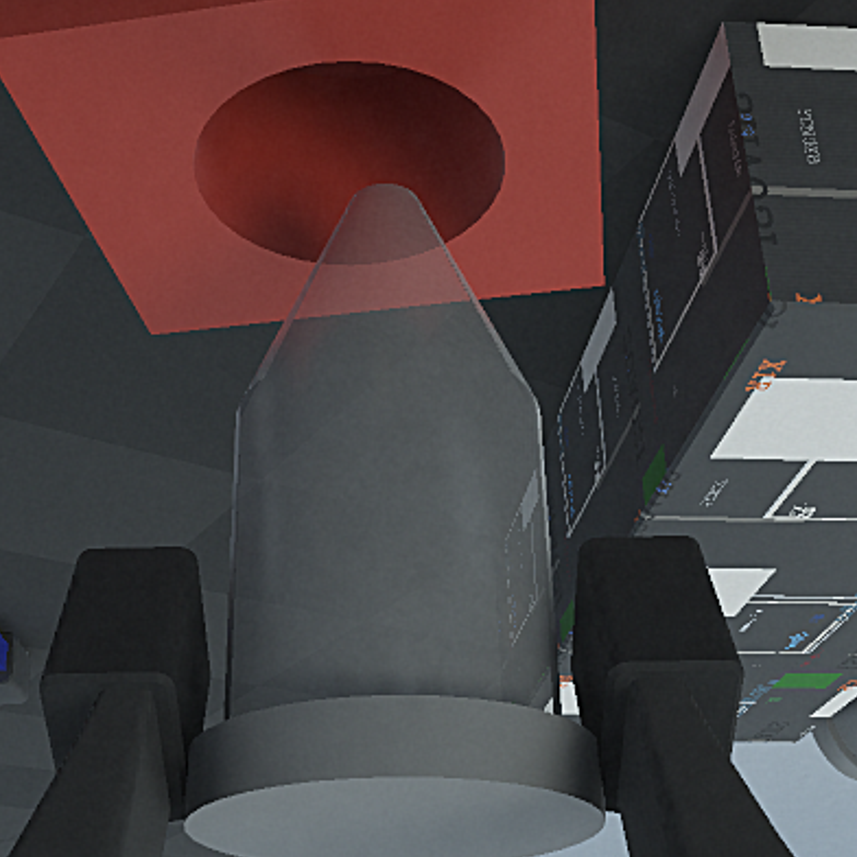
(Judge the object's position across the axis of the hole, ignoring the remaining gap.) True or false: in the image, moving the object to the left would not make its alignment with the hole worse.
True
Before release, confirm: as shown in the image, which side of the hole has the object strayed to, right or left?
Right
